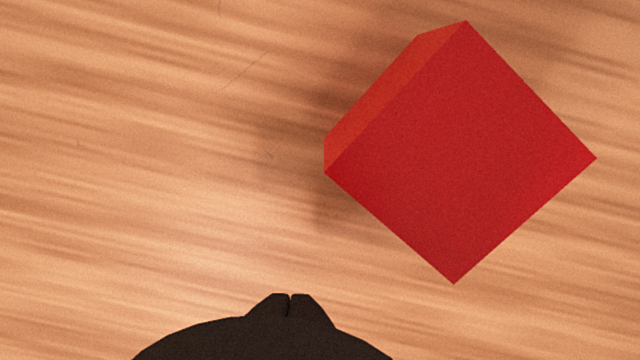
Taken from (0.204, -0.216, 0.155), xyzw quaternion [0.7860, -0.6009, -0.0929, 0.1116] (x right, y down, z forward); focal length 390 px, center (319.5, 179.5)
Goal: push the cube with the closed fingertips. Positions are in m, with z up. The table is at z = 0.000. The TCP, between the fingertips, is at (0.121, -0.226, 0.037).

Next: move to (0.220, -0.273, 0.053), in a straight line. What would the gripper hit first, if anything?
The cube
